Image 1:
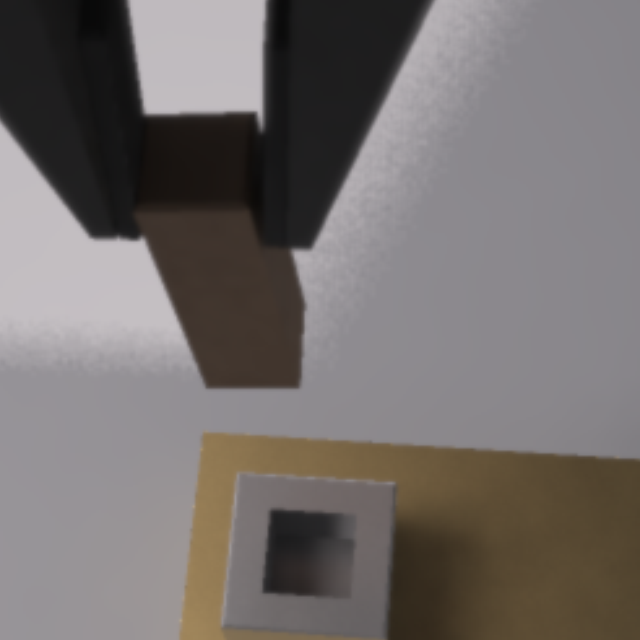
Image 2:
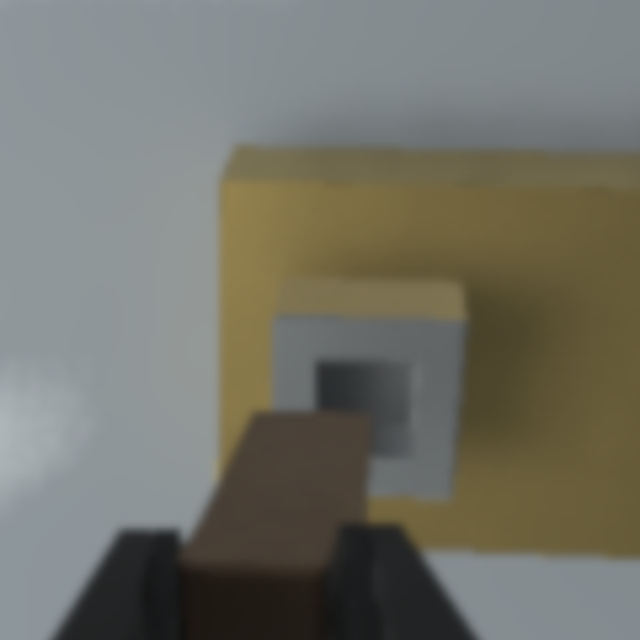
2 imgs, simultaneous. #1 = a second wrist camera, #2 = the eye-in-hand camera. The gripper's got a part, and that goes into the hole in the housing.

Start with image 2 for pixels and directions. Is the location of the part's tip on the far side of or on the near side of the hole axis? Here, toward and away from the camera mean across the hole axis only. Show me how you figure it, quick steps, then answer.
Image 2: tip at x=312, y=465, hole at x=364, y=409
Image 1: tip at x=257, y=347, hole at x=309, y=553
Let g be the gap along the axis, d the offset away from image 2's camera, and s the offset to the right in image 2
s ≈ -4.9 mm
In image 2 it looks 5.0 mm out along the axis: 0.33 g + 0.94 d + 0.04 s = 5.0
In image 1 it looks 22.9 mm out along the axis: 0.28 g - 0.93 d - 0.22 s = 22.9
Solving: g = 44.5 mm, d = -10.1 mm
So: near side
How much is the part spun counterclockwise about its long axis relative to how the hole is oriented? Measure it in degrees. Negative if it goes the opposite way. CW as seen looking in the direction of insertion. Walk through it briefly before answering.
Across its tip, its midline runs from x=261, y=463 to x=363, y=466
Matched to the hole, that would run from x=261, y=461 to x=363, y=468
So it's rolled about 2° counterclockwise
So: 2
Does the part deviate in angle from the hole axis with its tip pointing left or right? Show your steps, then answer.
Tip at x=312, y=465
30 mm back along its center line: x=265, y=595
If it were straight, that would be at x=297, y=613
The difference has a component of 33.2 px left
At about 13.74 px/mm, that's 33.2 / 13.74 = 2.4 mm
Its rear end leans asin(2.4 / 30) = 5° that way, so its tip points right
So: right
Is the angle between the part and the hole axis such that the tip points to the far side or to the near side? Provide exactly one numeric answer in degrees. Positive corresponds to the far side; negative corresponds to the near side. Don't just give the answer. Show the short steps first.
If it were straight, the part would be seen about 21° from end-on
It's seen about 19° from end-on
Its rear end leans 21 - 19 = 2° to the near side, so its tip points to the far side
So: 2
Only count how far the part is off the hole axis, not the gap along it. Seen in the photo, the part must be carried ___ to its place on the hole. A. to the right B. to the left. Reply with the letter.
A
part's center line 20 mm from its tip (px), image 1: x=226, y=256
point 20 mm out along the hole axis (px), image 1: x=303, y=506
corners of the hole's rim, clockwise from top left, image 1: x=270, y=508, x=357, y=514, x=350, y=599, x=262, y=592
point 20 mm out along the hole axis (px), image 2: x=363, y=473
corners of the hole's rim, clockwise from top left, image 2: x=316, y=359, x=419, y=362, x=412, y=458, x=312, y=455
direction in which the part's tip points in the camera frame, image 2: [0.19, -0.40, 0.90]
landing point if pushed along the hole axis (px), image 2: x=326, y=323
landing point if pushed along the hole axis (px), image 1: x=280, y=479
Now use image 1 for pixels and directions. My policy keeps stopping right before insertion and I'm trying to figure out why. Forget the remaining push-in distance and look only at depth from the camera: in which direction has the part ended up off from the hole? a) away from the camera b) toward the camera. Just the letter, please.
a
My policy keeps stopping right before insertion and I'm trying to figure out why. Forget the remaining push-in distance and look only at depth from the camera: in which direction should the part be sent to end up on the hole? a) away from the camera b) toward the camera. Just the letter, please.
b
